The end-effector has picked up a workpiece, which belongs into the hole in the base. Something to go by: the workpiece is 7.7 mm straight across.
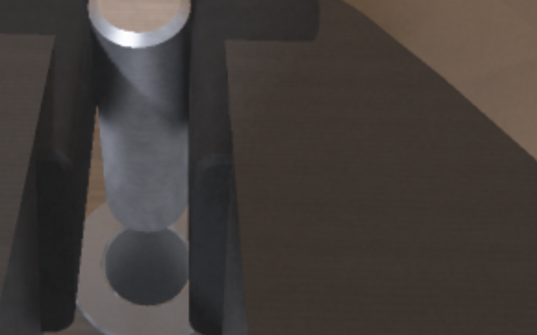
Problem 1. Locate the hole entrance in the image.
[147, 262]
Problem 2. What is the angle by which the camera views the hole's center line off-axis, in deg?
27.0 degrees
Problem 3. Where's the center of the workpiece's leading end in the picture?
[147, 196]
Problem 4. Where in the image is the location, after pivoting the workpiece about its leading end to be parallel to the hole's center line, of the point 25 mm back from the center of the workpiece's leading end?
[149, 29]
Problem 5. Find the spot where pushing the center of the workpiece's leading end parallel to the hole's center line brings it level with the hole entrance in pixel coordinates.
[147, 233]
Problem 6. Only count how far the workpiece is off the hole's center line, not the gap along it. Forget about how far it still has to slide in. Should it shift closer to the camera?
Yes
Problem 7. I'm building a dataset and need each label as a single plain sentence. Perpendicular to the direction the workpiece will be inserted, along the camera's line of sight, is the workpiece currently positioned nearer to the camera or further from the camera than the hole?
It is positioned further from the camera.
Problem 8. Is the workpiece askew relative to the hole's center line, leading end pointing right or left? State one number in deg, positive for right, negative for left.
+1.5
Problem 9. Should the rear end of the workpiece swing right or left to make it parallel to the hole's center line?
right
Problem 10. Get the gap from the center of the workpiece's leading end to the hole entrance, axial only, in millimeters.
6.9 mm
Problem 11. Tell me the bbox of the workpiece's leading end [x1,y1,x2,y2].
[114, 166, 181, 227]
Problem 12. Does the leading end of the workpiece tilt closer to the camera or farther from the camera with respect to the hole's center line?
farther
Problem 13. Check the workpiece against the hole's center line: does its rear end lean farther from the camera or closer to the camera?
closer
